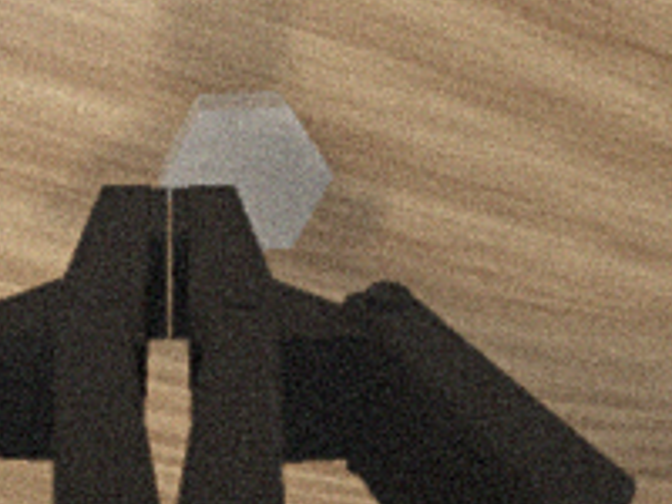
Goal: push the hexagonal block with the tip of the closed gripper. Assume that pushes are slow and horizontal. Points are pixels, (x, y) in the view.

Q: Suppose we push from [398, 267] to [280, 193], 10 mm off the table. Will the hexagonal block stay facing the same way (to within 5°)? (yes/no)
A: yes
